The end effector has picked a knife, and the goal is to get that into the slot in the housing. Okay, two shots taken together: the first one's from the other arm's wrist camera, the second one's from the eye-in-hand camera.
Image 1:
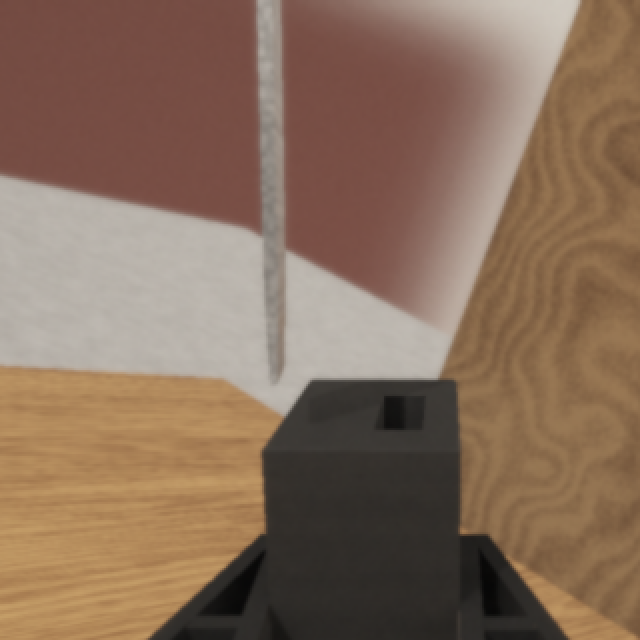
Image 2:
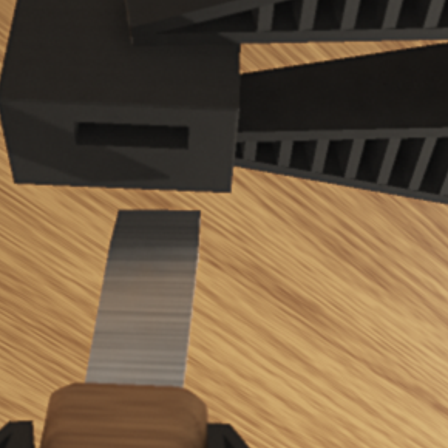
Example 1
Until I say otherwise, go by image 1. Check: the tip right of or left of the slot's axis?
Left
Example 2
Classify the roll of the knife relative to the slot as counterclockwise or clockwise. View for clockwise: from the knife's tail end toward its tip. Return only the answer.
Counterclockwise
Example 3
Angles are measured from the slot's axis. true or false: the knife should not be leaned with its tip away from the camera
false
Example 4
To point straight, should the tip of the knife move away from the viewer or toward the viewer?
away
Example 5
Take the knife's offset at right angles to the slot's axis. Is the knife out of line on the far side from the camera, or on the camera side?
On the camera side, 3.6 mm.
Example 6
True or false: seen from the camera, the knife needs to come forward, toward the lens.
False
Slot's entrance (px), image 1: (401, 411)
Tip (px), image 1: (277, 376)
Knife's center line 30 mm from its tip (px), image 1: (270, 48)
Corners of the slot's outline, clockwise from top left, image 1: (383, 395), (425, 396), (422, 430), (373, 430)
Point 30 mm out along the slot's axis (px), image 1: (399, 103)
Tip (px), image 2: (159, 210)
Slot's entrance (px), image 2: (131, 135)
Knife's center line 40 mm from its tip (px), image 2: (131, 405)
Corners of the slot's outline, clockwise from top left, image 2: (73, 121), (189, 126), (188, 149), (75, 144)
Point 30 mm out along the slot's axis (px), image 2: (116, 281)
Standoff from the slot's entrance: 4.4 mm
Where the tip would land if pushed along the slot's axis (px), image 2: (161, 192)
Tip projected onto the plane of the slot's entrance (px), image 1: (279, 420)
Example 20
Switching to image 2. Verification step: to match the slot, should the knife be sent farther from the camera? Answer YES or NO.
NO
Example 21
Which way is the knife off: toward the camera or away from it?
Away from the camera, 11.9 mm.
